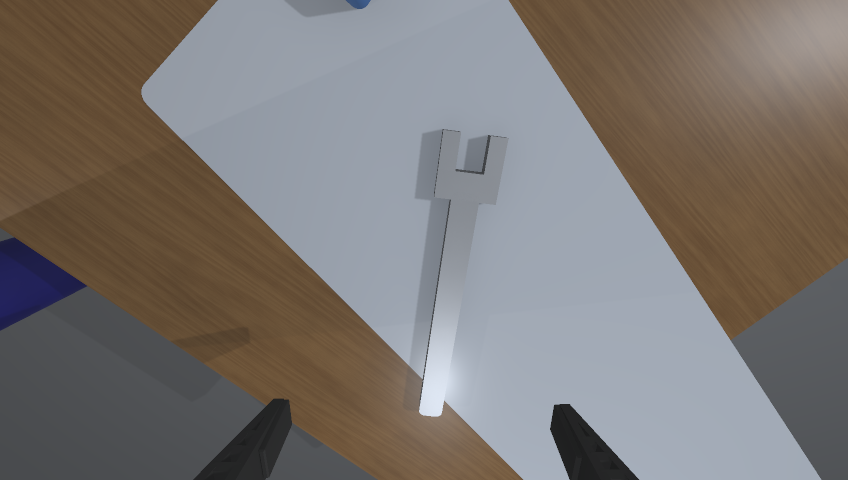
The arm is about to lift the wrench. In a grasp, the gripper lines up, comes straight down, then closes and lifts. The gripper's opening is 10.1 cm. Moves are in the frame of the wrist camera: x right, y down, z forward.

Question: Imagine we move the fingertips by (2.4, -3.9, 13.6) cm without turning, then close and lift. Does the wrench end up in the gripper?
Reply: Yes

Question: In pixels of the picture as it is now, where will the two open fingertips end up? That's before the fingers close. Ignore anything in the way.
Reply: (387, 276) and (521, 278)
